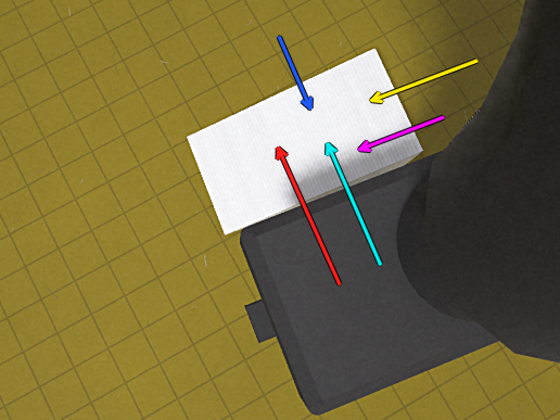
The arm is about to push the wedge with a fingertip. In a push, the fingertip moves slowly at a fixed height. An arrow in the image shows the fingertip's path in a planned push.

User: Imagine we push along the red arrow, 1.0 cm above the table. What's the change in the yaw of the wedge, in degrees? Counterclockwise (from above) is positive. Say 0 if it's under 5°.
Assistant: -31
